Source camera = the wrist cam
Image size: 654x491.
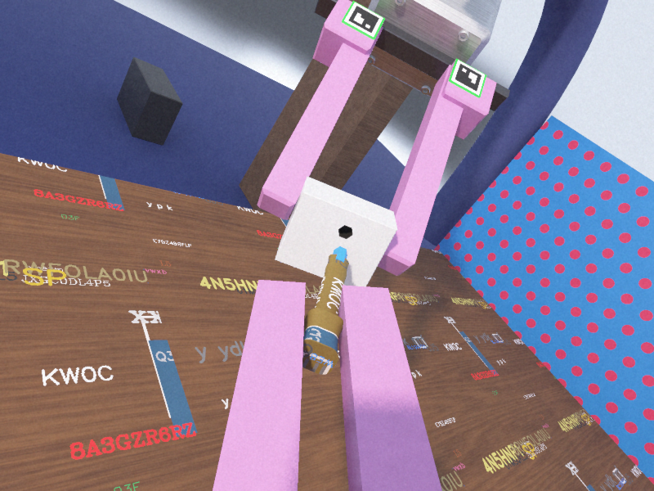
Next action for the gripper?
Tilt the held object's back end 6° right, pivoting on its tip. Move the held object 1.5 mm right and 3.7 mm toward the camera. Then slide it straight in.
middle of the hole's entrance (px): (345, 232)
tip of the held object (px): (340, 252)
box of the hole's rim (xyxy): [338, 225, 352, 238]
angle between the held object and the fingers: 10°
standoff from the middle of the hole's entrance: 8.3 mm
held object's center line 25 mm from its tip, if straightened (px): (339, 293)
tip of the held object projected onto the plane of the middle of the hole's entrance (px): (341, 241)
